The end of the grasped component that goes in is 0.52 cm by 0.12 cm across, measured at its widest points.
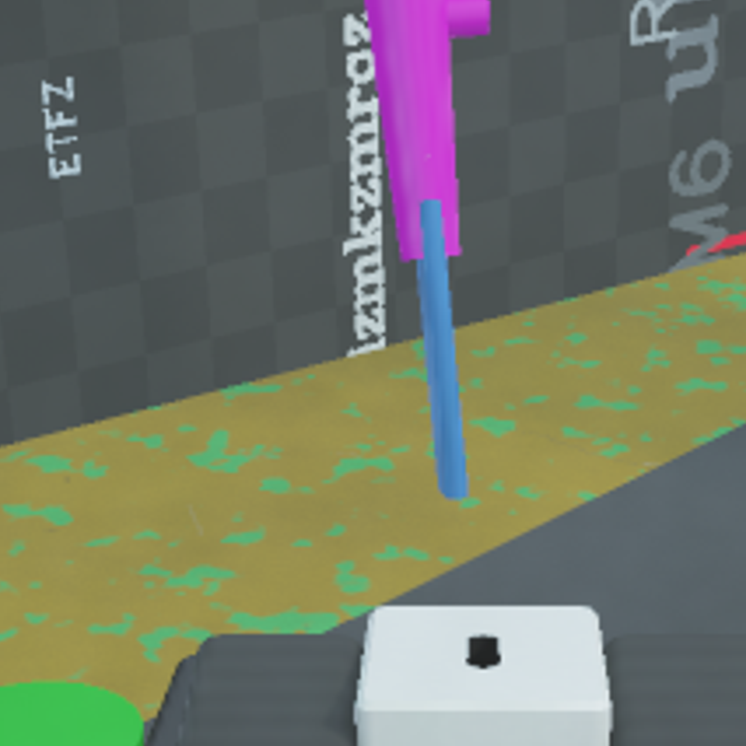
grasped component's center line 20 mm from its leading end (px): [417, 118]
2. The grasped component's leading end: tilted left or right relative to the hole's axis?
right
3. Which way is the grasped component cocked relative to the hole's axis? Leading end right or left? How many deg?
right, 5°
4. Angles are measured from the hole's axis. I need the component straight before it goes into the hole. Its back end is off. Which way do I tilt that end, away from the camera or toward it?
Toward the camera.
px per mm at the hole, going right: 18.3
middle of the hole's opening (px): [483, 651]
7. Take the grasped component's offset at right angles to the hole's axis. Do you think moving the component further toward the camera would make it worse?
No
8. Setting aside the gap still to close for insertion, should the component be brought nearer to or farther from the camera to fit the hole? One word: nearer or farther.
nearer
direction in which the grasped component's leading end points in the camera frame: [0.09, 0.97, 0.23]
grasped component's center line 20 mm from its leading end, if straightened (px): [451, 118]
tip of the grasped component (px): [453, 493]
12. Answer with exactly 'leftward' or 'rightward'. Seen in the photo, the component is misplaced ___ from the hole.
leftward
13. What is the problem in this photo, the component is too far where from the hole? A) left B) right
A
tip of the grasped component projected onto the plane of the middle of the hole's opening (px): [454, 631]
